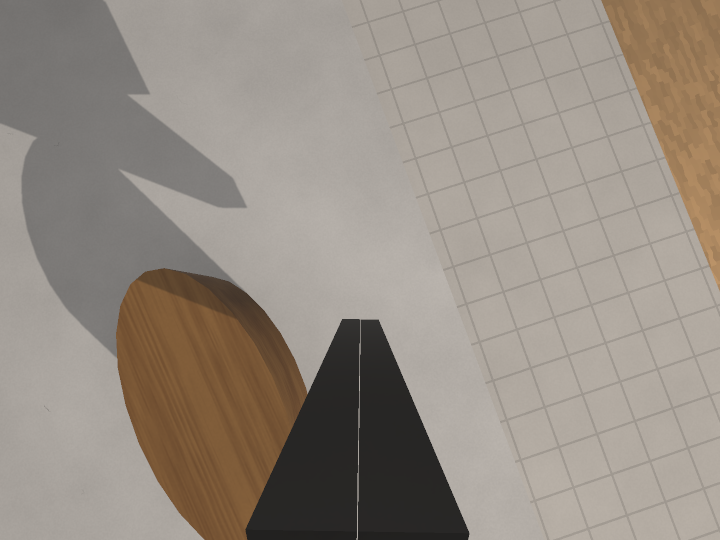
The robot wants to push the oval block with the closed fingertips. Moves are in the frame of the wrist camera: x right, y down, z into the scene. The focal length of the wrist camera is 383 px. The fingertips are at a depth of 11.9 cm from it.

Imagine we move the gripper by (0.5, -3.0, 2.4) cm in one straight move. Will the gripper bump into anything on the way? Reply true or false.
false
